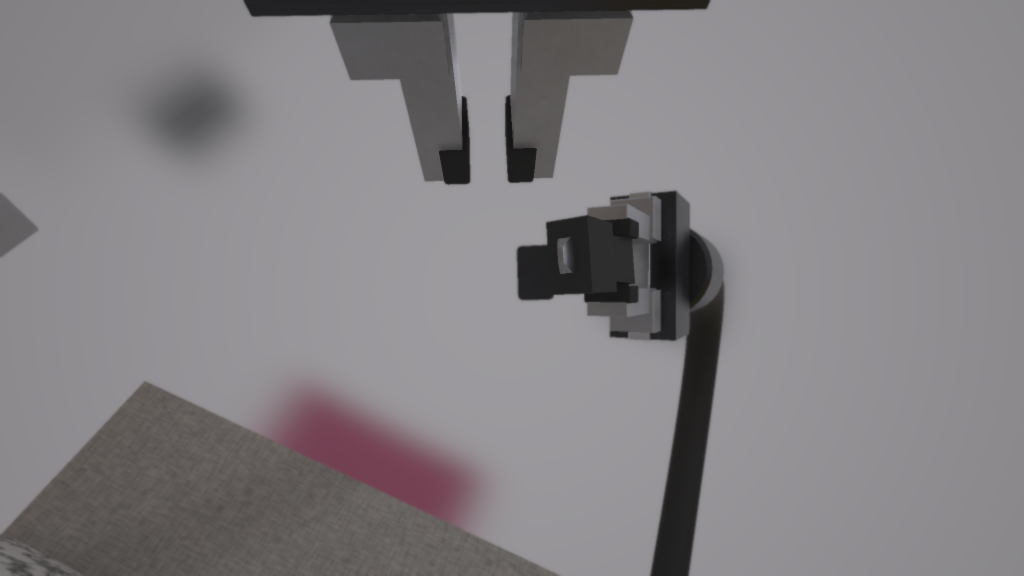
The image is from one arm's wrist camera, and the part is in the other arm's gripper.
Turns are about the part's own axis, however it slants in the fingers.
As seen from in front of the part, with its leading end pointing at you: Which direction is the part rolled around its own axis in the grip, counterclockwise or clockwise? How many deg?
counterclockwise, 4 degrees
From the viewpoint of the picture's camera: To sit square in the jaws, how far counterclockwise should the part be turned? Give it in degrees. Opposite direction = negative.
-4
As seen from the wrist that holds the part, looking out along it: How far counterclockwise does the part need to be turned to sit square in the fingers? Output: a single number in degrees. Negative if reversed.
4
